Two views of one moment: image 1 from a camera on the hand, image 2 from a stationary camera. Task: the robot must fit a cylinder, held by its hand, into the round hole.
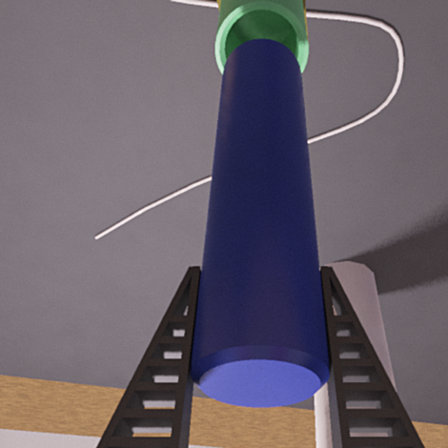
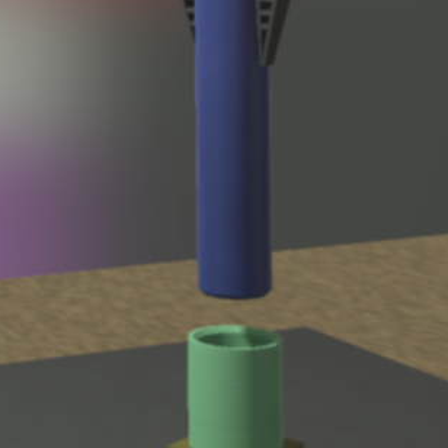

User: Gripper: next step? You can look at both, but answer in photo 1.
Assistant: It's lined up and straight, so slide it straight in.

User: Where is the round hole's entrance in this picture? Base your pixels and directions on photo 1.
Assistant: [261, 53]

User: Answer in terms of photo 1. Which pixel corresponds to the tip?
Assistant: [262, 77]

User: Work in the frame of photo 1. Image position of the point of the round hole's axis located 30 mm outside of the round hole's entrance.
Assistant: [262, 94]

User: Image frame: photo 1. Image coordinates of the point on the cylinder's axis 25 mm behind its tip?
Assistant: [261, 115]

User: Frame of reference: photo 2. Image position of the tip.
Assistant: [234, 292]

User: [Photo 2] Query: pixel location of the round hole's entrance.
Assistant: [235, 337]

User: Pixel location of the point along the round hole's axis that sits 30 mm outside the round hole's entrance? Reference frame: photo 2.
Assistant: [234, 263]

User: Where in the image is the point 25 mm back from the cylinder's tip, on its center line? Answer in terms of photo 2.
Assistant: [234, 231]

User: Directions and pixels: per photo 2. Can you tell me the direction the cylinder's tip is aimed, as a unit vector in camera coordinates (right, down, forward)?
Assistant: [0.01, 1.00, 0.03]

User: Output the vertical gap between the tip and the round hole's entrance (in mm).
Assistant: 18.2

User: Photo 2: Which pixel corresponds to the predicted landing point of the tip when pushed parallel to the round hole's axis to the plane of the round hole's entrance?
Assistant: [235, 337]

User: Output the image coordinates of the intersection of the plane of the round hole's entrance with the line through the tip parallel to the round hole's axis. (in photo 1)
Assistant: [262, 53]

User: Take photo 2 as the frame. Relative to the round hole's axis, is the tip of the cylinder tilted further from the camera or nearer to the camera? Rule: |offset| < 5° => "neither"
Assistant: neither
